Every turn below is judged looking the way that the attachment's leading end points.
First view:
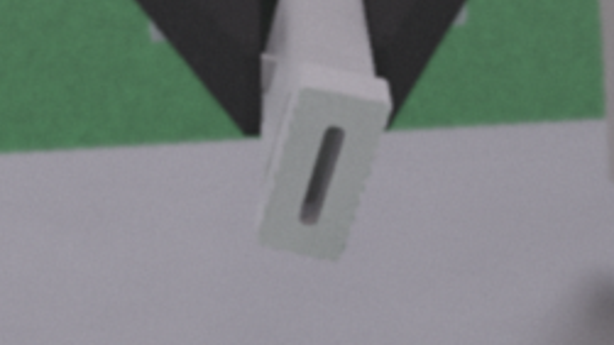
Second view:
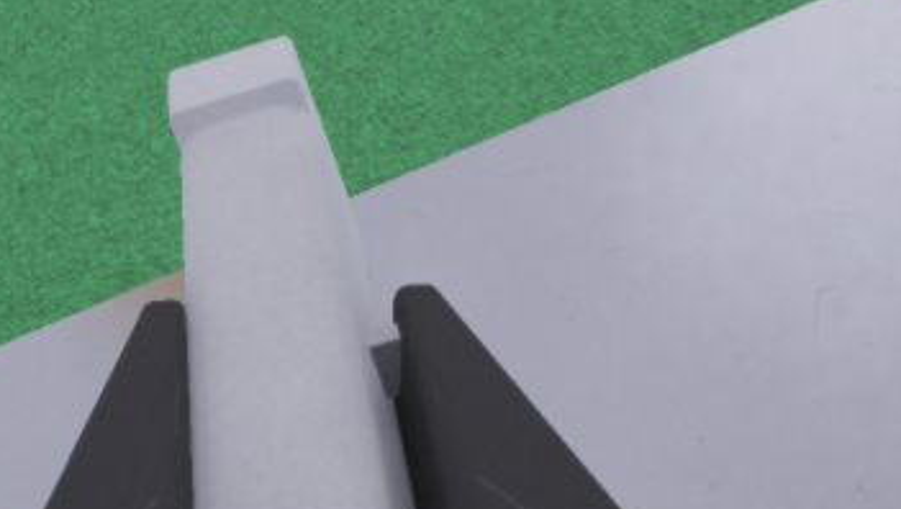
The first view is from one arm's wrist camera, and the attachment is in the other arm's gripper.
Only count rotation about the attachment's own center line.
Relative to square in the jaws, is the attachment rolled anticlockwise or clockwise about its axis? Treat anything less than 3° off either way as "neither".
anticlockwise
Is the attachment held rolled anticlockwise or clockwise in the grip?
anticlockwise
